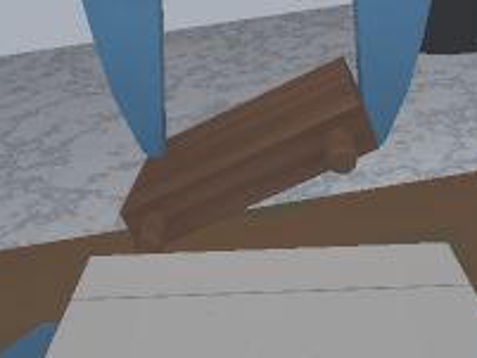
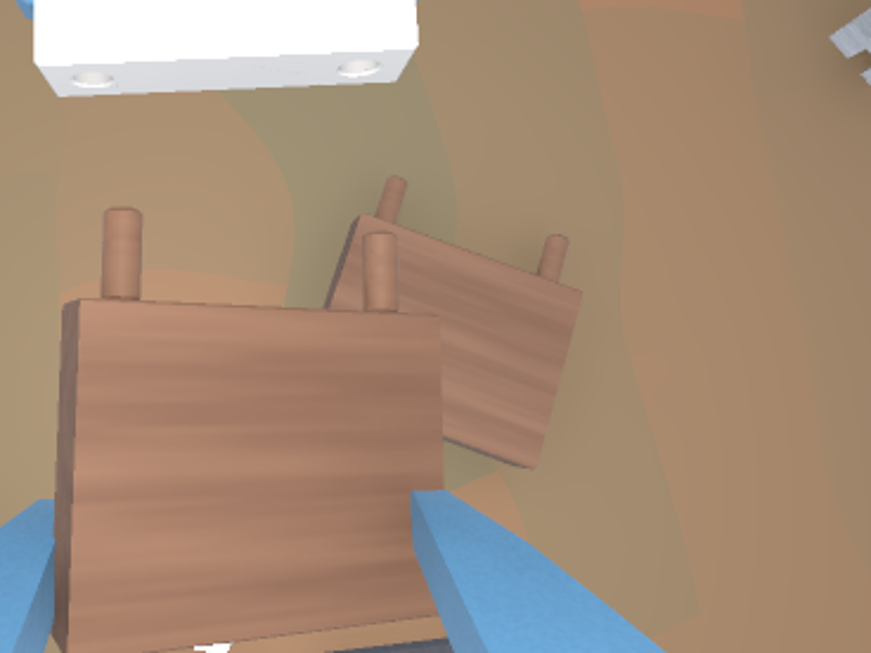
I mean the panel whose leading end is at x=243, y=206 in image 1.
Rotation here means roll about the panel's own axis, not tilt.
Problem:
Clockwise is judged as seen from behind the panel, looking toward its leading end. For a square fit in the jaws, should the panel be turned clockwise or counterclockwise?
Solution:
Counterclockwise
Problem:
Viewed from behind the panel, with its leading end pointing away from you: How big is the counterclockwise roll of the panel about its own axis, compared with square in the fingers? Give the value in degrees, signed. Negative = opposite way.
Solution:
-24.5
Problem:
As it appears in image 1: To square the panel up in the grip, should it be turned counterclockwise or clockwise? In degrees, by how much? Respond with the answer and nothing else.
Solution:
24.5° clockwise
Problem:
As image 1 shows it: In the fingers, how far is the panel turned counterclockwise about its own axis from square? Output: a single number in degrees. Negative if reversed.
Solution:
24.5
